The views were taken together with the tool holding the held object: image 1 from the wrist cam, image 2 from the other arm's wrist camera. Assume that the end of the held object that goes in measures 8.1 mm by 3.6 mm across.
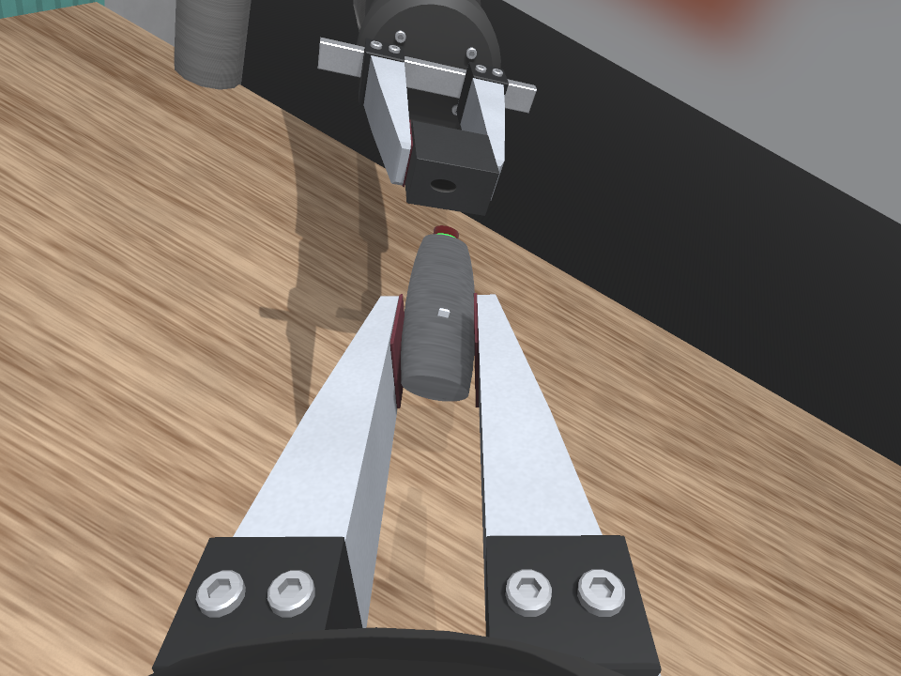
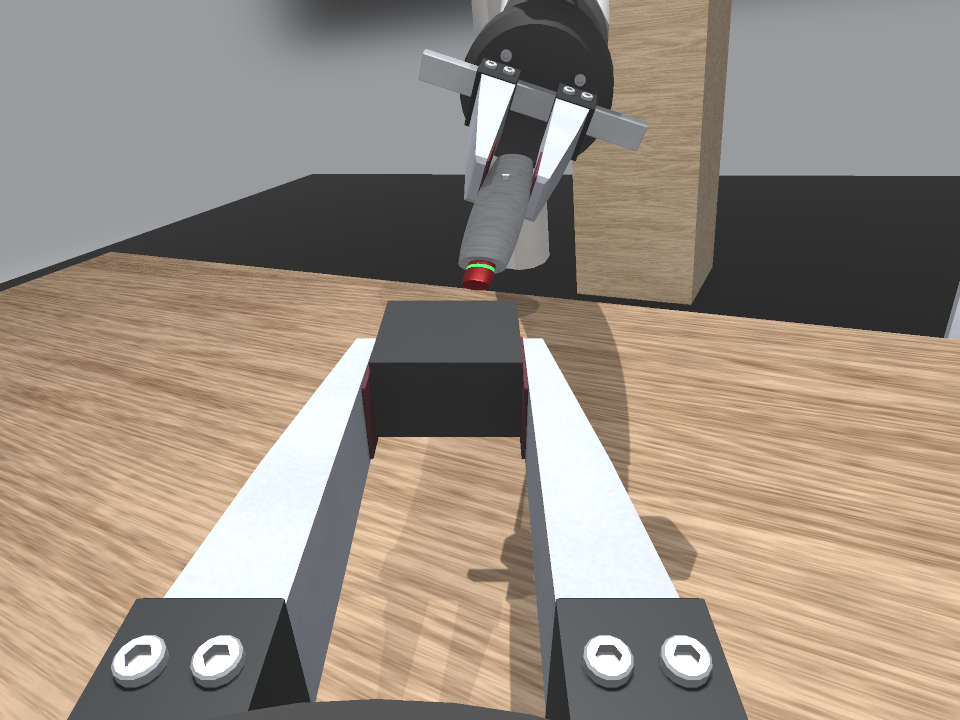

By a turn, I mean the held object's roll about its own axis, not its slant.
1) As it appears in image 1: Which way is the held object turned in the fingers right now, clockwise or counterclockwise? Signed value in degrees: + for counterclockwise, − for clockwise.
-15

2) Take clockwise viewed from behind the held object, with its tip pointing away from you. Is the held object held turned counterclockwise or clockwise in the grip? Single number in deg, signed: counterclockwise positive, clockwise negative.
-15

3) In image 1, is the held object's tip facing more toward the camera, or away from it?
Away

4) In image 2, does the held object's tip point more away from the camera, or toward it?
Toward
